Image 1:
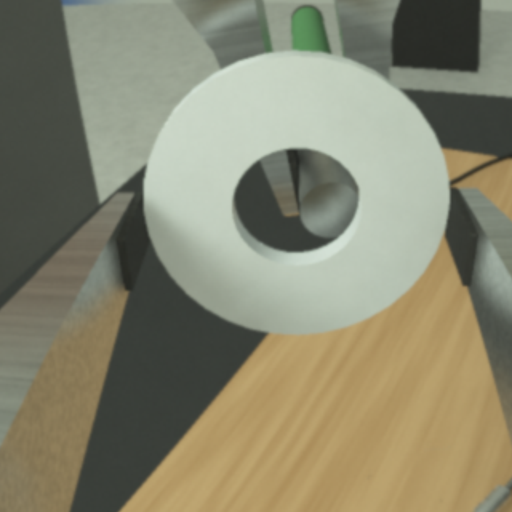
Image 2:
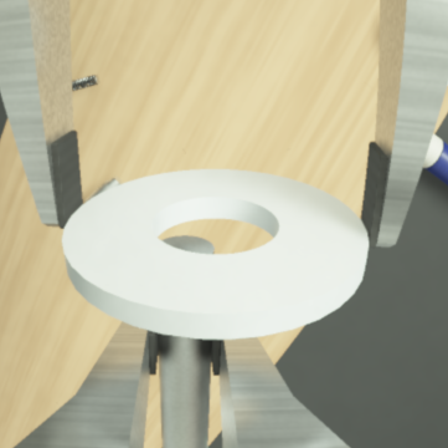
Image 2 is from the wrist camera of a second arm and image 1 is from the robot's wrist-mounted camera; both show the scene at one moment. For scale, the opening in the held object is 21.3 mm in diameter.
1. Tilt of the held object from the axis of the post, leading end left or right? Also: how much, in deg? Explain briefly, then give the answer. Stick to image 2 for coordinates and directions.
Leading end at (215, 245)
10 mm back along its center line: (215, 190)
If it were straight, that would be at (216, 189)
The difference has a component of 0.6 px left
At about 6.2 px/mm, that's 0.6 / 6.2 = 0.1 mm
Its rear end leans asin(0.1 / 10) = 1° that way, so its leading end points right
Final answer: Right, 1°

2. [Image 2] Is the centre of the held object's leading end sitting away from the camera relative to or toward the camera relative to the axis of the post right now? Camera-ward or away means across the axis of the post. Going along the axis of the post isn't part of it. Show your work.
Image 2: leading end at (215, 245), post at (184, 248)
Image 1: leading end at (296, 198), post at (331, 210)
Let g be the gap along the axis, d the offset away from image 2's camera, and s the offset to the right in image 2
s ≈ 5.5 mm
In image 2 it looks 0.4 mm out along the axis: 0.89 g + 0.45 d - 0.01 s = 0.4
In image 1 it looks -2.8 mm out along the axis: 0.47 g + 0.88 d + 0.01 s = -2.8
Solving: g = 2.9 mm, d = -4.8 mm
Final answer: Toward

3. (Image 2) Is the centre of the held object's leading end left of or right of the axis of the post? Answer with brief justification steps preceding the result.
Leading end at (215, 245), post at (184, 248)
Gap along the axis ≈ 3.0 mm
Pushed straight on, it lands at (215, 261)
Its miss has a component of 31.0 px right
Scale that way ≈ 5.66 px/mm
Offset = 31.0 / 5.66 = 5.5 mm
Final answer: Right

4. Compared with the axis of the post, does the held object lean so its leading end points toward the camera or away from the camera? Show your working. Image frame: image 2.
If it were straight, the held object would be seen about 64° from end-on
It's seen about 61° from end-on
Its rear end leans 64 - 61 = 3° toward the camera, so its leading end points away from the camera
Final answer: Away
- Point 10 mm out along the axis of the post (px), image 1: (334, 239)
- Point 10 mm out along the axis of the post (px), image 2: (183, 196)
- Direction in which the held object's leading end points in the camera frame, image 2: [0.06, 0.86, 0.51]
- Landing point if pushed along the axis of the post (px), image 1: (296, 190)

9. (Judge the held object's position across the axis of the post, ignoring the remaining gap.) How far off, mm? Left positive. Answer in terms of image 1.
5.8 mm

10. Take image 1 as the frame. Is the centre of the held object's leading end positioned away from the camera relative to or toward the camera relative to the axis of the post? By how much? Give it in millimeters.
Toward, 4.5 mm

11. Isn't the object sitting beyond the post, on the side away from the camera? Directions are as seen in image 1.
No
